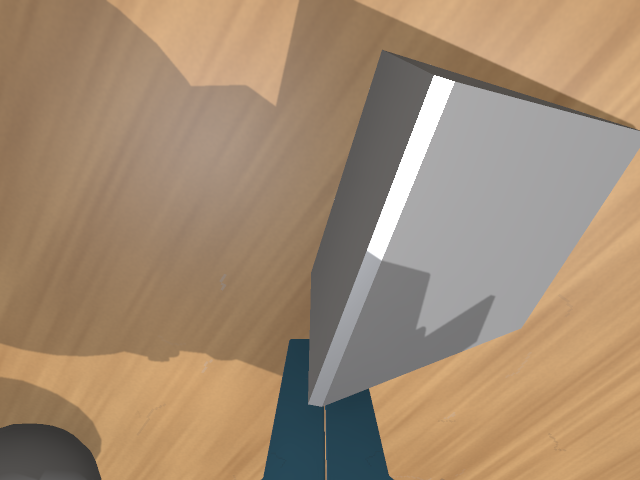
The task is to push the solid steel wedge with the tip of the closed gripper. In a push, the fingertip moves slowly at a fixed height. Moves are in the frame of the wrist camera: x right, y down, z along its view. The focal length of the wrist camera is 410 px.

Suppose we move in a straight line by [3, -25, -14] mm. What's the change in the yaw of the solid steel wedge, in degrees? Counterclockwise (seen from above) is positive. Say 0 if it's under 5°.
-26

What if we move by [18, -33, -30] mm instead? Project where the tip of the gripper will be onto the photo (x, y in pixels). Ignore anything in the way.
[453, 220]

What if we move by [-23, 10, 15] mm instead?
[230, 402]
